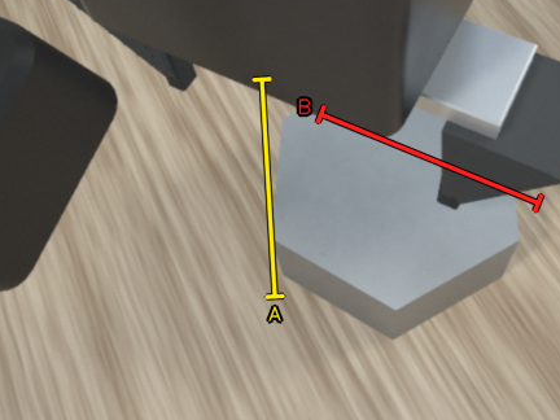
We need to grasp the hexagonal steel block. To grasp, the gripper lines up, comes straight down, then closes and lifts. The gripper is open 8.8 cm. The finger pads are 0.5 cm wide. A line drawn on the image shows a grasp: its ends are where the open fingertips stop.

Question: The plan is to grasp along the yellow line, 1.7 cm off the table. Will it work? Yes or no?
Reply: No
